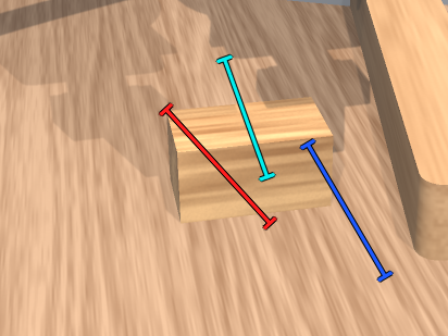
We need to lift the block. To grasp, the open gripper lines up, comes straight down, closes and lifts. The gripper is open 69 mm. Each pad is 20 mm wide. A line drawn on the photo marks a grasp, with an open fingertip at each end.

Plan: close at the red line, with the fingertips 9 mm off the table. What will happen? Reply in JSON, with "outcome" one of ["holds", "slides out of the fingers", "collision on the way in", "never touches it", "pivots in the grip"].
{"outcome": "holds"}
